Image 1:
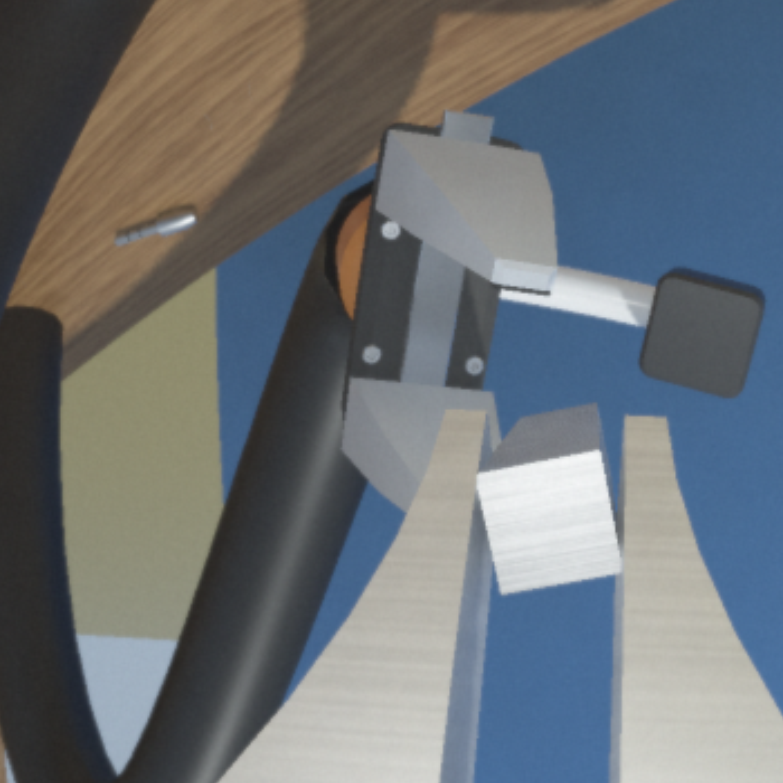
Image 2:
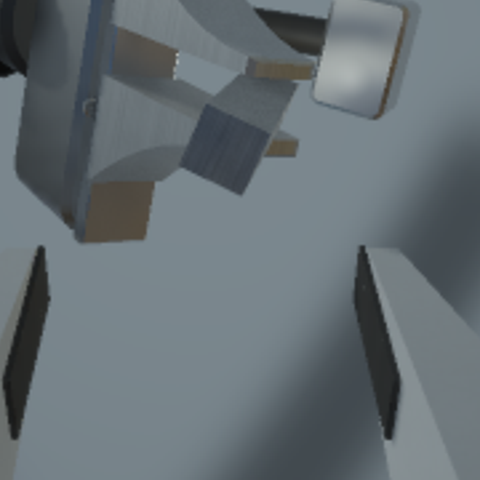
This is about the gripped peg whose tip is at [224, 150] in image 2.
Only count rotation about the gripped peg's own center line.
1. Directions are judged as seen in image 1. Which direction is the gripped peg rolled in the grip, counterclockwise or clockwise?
Counterclockwise
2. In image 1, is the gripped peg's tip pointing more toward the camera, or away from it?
Away
